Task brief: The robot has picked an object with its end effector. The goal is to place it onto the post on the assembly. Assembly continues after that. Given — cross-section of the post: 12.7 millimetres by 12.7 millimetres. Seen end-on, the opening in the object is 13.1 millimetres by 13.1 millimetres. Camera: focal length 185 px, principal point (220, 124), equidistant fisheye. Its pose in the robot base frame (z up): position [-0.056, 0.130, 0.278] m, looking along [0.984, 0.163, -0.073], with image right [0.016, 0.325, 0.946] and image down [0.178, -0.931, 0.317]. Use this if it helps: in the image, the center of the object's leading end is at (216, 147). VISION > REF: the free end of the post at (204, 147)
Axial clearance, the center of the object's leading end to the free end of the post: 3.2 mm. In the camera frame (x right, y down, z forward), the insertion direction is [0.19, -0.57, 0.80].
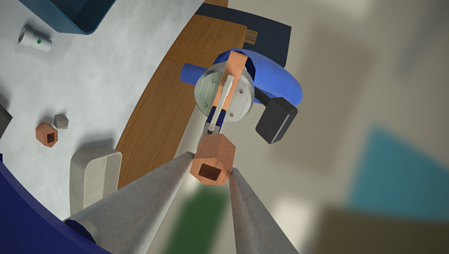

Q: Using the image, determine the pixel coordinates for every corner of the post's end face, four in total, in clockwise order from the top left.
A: (200, 140), (212, 145), (209, 154), (197, 149)
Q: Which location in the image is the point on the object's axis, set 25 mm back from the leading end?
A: (209, 171)
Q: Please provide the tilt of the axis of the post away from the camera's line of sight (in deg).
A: 45 degrees
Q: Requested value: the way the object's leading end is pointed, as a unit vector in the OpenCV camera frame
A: [0.17, -0.54, 0.83]
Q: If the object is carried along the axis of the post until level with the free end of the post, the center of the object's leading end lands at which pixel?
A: (217, 144)
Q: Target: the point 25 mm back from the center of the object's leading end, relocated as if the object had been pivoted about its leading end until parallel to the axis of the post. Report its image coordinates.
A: (209, 172)
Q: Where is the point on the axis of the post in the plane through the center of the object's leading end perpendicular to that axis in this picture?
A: (203, 150)
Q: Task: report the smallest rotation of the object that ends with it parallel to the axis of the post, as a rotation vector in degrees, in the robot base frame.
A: [0, 0, 2]
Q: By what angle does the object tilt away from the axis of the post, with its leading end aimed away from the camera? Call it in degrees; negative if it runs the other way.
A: 2
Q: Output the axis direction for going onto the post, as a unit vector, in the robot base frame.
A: [0.69, 0.72, -0.06]
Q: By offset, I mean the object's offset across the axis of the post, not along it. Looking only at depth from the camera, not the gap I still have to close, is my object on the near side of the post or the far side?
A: It's on the near side.
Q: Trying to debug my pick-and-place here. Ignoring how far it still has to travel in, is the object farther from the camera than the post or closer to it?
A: Closer
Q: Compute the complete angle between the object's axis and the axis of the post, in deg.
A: 2 degrees
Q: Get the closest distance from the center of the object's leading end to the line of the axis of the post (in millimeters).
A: 11 mm
